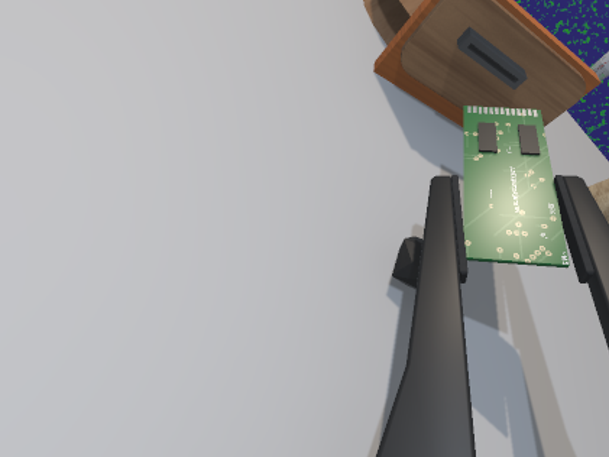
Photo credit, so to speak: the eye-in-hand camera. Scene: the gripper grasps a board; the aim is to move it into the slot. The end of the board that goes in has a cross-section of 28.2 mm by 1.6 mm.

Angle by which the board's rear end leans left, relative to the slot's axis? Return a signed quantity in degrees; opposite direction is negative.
5

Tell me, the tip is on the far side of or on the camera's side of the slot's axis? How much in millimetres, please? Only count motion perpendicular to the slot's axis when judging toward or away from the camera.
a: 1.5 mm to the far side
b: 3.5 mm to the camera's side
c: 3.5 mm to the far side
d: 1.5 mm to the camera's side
d

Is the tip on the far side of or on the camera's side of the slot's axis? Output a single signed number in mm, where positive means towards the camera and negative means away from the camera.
1.5

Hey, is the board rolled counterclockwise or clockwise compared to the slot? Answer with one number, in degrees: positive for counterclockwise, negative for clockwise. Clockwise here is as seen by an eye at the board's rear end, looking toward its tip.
38

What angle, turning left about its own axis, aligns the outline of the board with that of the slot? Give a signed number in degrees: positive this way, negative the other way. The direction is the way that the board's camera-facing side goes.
-38

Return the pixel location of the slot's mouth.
(493, 64)

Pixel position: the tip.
(501, 109)

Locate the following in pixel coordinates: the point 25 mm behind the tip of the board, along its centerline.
(506, 158)

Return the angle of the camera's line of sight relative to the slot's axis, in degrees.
34

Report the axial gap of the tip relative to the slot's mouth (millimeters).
31.6

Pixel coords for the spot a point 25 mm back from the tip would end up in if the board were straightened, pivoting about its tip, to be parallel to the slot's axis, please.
(512, 156)

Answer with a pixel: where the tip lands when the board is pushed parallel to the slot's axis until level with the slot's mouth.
(490, 62)
